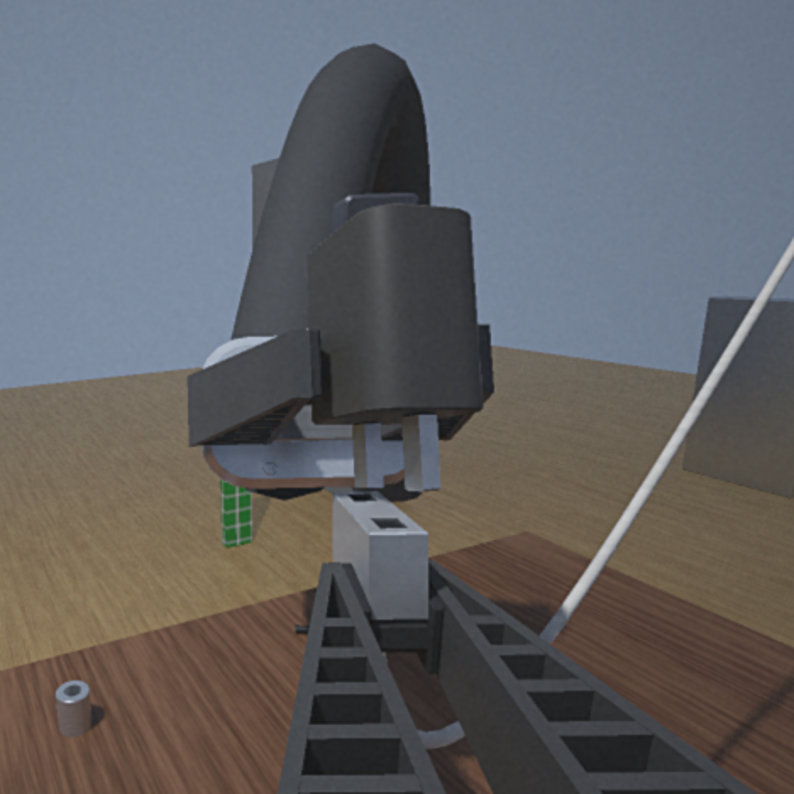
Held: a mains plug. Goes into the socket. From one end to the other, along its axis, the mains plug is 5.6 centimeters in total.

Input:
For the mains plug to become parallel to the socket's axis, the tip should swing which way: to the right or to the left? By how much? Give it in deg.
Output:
2.7 deg left
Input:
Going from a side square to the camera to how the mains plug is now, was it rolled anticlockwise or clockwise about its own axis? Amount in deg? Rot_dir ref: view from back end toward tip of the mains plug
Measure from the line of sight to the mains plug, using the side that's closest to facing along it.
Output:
30.1 deg anticlockwise
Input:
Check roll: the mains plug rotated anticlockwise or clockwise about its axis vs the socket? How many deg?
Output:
14.6 deg anticlockwise
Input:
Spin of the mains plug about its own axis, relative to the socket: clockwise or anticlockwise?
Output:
Anticlockwise
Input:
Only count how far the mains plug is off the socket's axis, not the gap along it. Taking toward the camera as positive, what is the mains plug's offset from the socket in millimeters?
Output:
-5 mm
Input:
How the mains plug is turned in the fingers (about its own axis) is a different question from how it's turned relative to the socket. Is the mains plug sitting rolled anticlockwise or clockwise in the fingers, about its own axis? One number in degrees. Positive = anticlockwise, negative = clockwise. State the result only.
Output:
14.6
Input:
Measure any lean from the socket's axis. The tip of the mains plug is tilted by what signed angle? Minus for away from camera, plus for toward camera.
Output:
+10.7°
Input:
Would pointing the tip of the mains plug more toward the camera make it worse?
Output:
Yes
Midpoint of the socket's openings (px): (374, 509)
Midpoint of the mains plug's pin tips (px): (393, 490)
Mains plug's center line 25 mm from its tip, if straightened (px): (393, 374)
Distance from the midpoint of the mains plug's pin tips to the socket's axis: 6 mm
